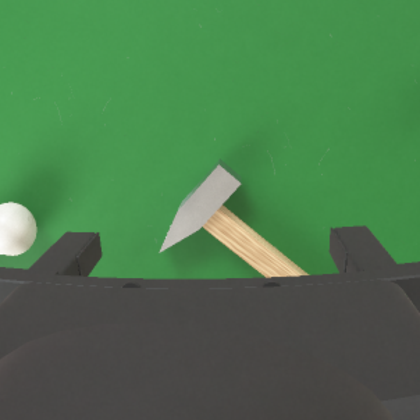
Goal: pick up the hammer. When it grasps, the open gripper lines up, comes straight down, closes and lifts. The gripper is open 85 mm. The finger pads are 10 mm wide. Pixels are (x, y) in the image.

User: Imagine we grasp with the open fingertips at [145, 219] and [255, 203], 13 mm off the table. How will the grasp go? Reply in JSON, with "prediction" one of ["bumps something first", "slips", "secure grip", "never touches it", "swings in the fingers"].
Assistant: {"prediction": "secure grip"}
